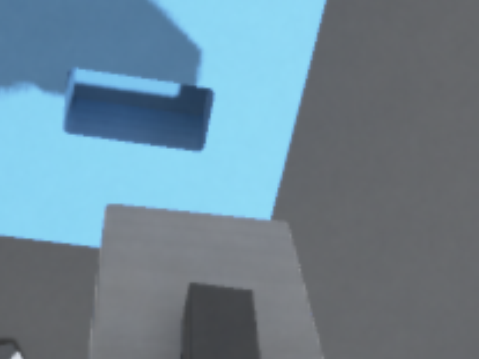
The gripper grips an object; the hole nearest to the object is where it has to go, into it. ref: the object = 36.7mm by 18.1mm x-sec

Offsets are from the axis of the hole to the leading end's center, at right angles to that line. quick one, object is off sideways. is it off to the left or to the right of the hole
to the right
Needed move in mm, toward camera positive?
4.0 mm
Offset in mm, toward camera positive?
-4.0 mm
